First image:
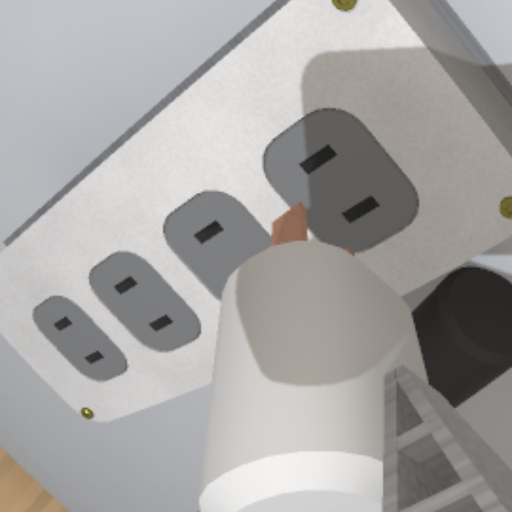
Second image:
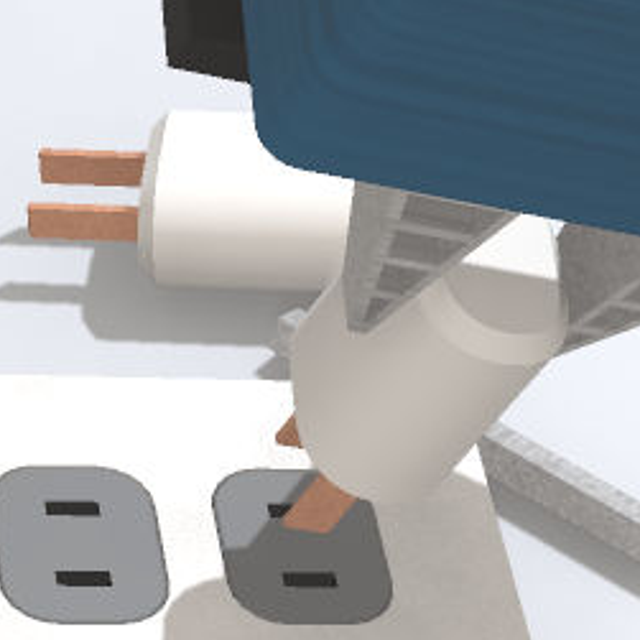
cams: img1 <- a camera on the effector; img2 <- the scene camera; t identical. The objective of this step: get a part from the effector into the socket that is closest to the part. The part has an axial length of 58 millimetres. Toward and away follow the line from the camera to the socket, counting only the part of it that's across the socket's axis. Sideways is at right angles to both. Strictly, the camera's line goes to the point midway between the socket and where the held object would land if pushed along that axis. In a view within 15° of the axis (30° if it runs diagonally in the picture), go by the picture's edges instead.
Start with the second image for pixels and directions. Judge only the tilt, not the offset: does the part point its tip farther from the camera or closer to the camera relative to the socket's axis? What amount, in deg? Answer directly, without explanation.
8° farther
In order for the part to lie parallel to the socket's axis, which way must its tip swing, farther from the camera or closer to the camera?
closer
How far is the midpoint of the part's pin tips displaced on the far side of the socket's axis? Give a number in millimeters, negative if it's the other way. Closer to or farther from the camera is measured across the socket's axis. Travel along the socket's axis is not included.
-3
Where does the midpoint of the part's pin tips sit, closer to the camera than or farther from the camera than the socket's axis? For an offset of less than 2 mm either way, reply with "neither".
closer
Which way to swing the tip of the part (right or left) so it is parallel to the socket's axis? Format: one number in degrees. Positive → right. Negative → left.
16
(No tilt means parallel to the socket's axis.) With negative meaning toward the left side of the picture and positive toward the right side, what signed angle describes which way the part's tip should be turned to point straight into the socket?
+16°
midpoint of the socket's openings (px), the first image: [339, 185]
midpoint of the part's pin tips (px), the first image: [313, 236]
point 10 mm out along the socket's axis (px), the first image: [326, 211]
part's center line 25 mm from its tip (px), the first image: [321, 337]
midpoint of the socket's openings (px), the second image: [302, 545]
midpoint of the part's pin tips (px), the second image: [299, 485]
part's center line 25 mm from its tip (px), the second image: [381, 387]
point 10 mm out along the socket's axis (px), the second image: [316, 493]
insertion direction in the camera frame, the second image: [-0.23, 0.81, 0.54]
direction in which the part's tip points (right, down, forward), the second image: [-0.46, 0.63, 0.63]
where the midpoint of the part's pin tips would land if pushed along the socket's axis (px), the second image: [280, 553]
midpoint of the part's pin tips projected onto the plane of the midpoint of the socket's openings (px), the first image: [331, 199]
